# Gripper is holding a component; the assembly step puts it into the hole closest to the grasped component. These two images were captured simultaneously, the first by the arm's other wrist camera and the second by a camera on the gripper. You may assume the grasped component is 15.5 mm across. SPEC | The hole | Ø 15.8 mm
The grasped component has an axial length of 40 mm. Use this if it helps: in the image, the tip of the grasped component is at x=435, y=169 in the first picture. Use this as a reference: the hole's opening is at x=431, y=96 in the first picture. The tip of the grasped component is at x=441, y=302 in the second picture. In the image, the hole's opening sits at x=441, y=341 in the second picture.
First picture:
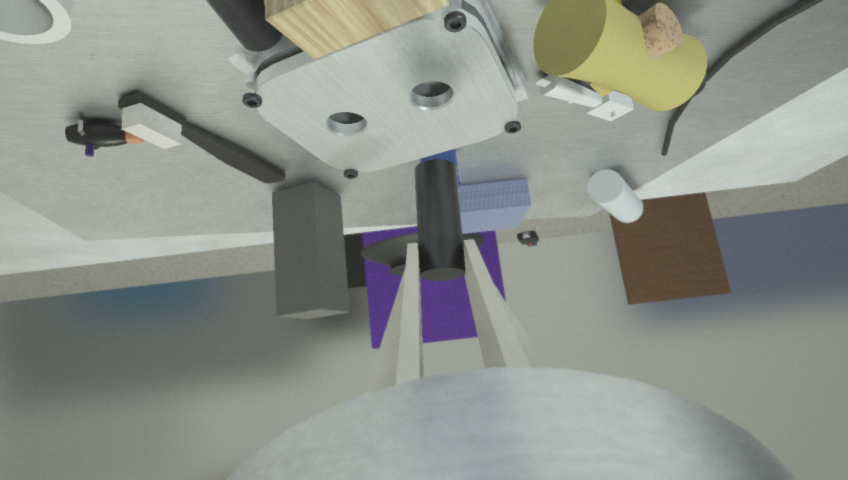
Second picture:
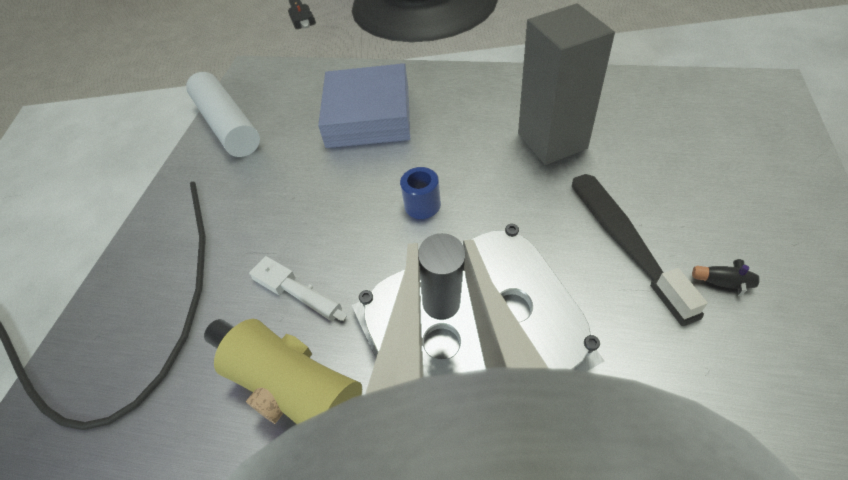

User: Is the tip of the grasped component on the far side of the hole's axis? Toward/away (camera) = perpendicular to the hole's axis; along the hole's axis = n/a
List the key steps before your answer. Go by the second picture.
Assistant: The second picture: tip at x=441, y=302, hole at x=441, y=341
The first picture: tip at x=435, y=169, hole at x=431, y=96
Let g be the gap along the axis, d the offset away from the second picture's camera, and s the offset to the right in the second picture
s ≈ -0.1 mm
In the second picture it looks 15.2 mm out along the axis: 0.33 g + 0.94 d = 15.2
In the first picture it looks 25.6 mm out along the axis: 0.81 g + 0.59 d - 0.06 s = 25.6
Solving: g = 26.6 mm, d = 6.8 mm
Answer: yes
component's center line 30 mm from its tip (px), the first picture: x=440, y=247
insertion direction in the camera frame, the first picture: [-0.06, -0.94, 0.35]
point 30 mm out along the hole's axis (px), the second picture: x=441, y=314
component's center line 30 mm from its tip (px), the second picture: x=441, y=266
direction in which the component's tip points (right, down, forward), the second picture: [0.03, 0.52, 0.86]
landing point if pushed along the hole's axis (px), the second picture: x=441, y=326
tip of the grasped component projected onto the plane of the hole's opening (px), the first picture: x=430, y=107
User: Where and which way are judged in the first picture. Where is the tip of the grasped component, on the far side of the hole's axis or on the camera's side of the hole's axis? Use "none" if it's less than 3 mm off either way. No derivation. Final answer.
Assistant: far side
